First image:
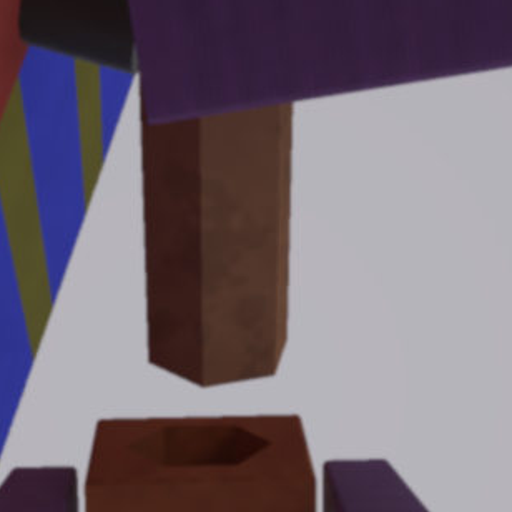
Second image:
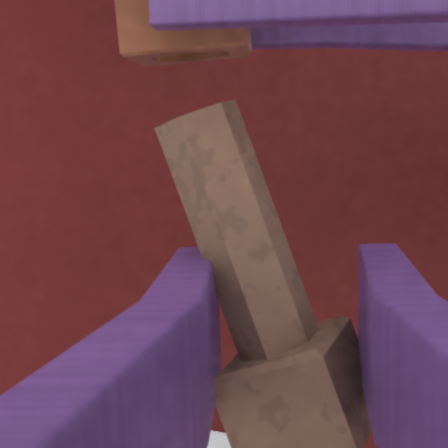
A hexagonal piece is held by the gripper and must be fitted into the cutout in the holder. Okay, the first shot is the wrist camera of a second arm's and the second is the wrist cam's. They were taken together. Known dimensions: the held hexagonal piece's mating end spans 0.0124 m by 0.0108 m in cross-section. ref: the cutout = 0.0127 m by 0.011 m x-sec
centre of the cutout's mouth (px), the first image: (199, 444)
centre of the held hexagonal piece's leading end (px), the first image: (218, 351)
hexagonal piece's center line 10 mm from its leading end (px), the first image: (218, 243)
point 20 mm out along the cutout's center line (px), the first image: (194, 214)
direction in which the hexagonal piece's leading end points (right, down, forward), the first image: [0.01, 0.86, 0.52]
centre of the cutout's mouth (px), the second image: (191, 56)
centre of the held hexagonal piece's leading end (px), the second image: (195, 113)
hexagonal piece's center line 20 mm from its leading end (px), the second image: (243, 244)
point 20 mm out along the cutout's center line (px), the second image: (204, 193)
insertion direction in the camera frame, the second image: [-0.09, -0.99, -0.06]
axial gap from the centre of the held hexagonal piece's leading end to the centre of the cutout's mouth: 8 mm
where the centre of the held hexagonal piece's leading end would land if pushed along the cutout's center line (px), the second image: (189, 55)
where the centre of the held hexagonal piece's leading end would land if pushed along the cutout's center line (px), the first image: (220, 444)
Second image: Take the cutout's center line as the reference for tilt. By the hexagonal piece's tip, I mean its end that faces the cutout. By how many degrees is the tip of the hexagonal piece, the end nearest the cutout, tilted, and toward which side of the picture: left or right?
15° to the left
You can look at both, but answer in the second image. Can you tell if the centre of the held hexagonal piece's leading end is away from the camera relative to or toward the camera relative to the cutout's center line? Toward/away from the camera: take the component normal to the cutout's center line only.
toward
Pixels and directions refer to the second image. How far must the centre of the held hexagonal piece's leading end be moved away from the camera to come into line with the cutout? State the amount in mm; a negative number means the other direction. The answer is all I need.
2
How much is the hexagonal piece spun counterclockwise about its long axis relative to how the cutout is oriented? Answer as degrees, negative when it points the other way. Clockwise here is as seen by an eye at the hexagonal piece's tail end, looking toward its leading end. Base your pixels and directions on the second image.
17
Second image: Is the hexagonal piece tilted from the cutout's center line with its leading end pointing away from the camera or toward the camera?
away
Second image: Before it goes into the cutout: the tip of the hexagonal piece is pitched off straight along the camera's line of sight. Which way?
Away from the lens
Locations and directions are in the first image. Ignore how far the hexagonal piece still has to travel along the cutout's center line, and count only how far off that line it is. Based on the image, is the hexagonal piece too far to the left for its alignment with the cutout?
No
